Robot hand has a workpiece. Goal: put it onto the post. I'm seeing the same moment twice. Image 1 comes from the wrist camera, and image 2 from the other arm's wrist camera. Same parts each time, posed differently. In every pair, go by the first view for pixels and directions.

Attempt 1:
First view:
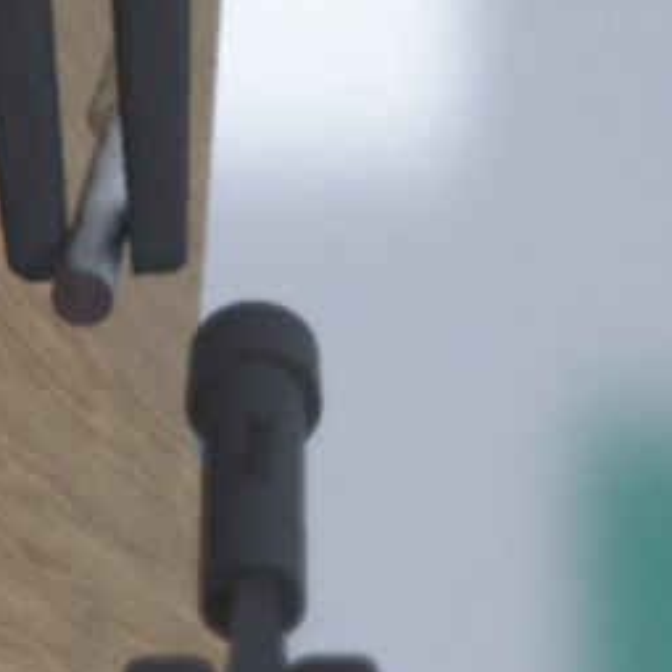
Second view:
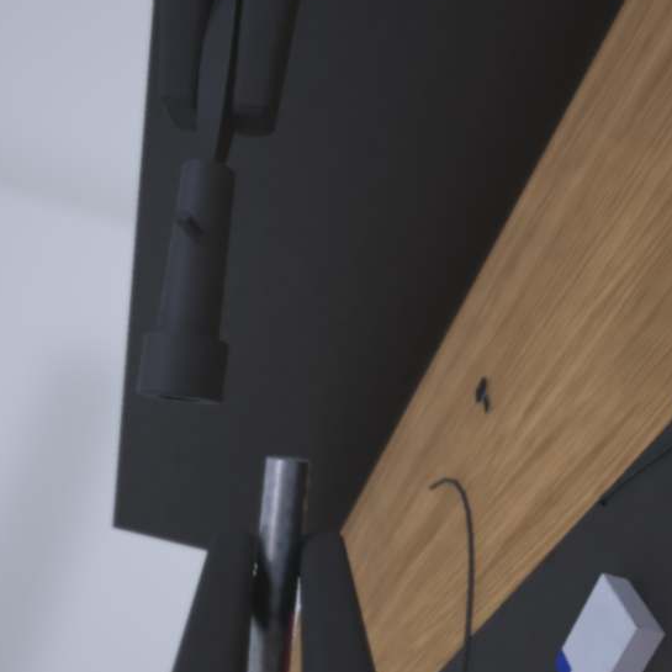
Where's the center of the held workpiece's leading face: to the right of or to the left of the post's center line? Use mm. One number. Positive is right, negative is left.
+16.2
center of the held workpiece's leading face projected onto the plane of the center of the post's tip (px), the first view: x=253, y=323
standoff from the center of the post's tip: 6.5 mm

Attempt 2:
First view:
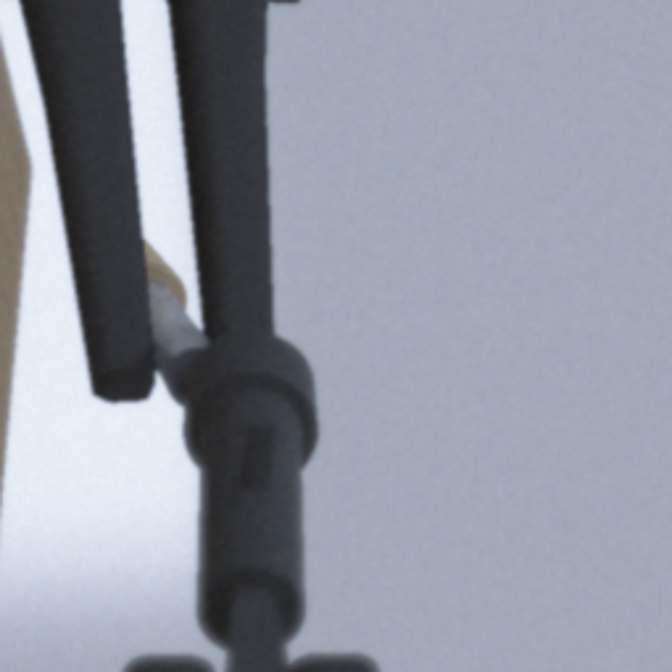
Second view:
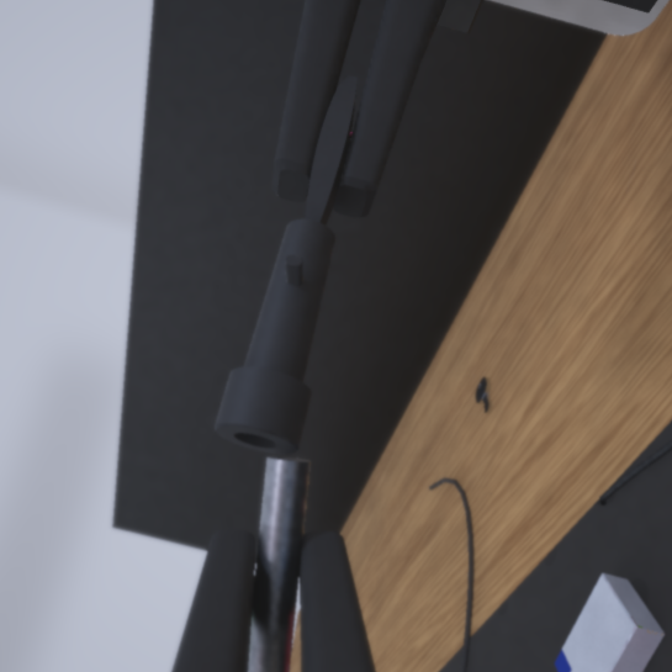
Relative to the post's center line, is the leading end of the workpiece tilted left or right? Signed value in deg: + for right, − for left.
+8
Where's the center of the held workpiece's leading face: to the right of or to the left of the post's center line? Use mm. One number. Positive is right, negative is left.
+4.7
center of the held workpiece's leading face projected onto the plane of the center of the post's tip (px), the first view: x=247, y=382
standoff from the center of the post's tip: 2.0 mm

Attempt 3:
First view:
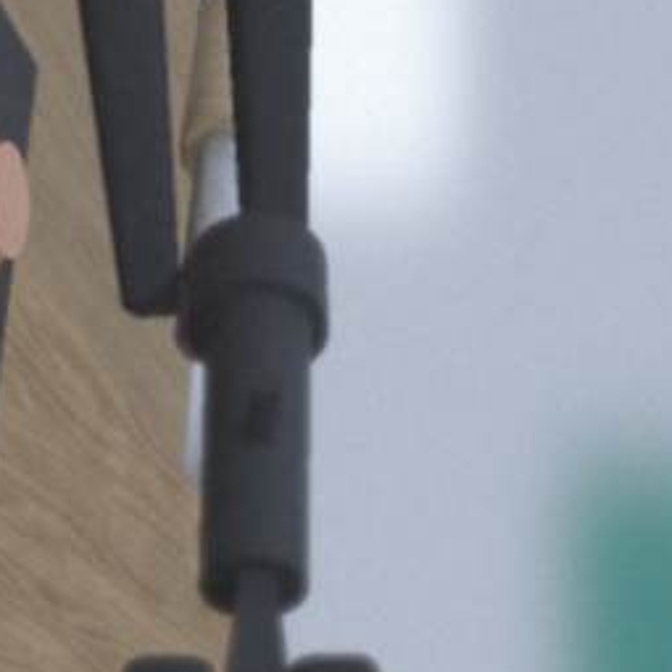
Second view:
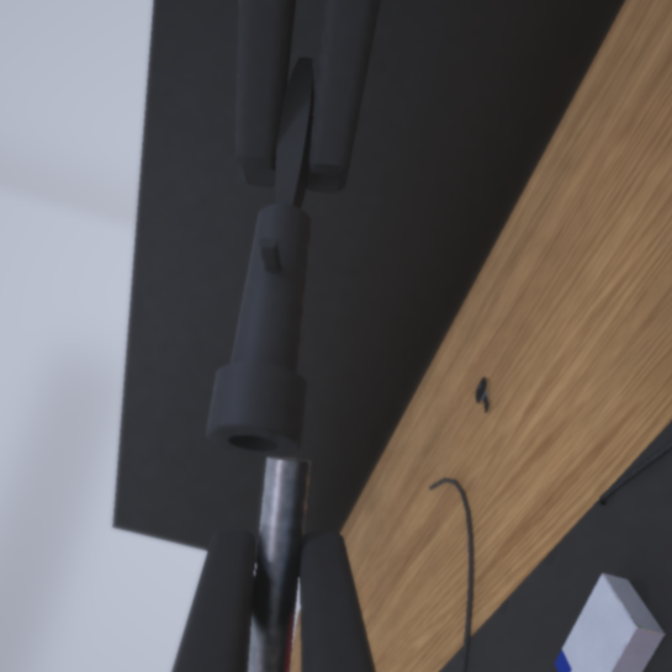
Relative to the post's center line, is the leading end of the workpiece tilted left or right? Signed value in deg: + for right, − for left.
0
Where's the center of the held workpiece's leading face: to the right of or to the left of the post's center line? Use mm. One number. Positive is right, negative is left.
+4.3
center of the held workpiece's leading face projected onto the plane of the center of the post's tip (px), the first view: x=258, y=253
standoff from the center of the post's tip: 2.1 mm
